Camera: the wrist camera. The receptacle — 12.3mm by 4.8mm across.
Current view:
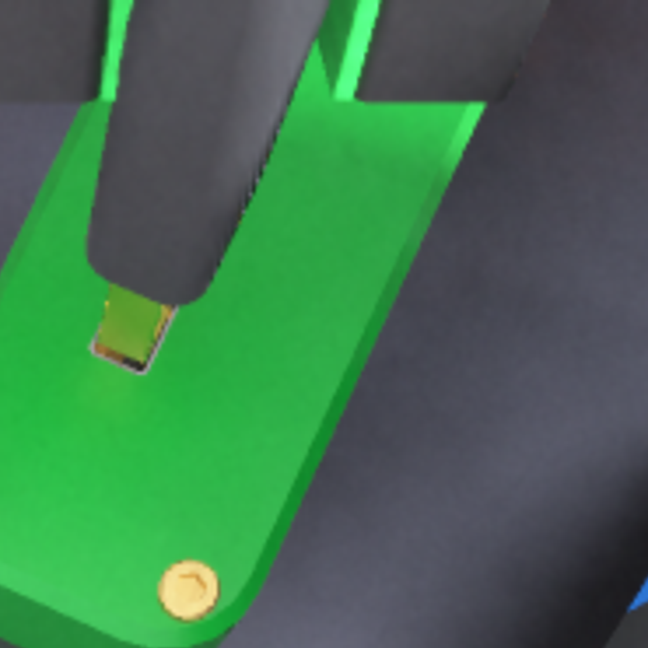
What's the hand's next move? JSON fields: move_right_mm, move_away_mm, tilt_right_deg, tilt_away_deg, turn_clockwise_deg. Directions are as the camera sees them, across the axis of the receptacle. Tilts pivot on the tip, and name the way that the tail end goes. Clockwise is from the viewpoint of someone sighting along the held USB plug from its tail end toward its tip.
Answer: {"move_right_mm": 0.0, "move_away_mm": 0.1, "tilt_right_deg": 0, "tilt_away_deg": 0, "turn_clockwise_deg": 0}

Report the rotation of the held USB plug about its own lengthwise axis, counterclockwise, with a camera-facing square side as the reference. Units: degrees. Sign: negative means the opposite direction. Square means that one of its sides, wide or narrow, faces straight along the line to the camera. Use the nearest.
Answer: -8.8
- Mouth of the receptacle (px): [147, 298]
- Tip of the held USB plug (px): [149, 291]
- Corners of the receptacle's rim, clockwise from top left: [152, 224], [203, 246], [143, 373], [91, 350]
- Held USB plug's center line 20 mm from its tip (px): [193, 140]
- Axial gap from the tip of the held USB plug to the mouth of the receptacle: 1.2 mm
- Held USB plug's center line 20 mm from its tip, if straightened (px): [194, 141]
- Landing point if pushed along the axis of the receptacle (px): [147, 299]
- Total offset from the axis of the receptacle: 0.1 mm
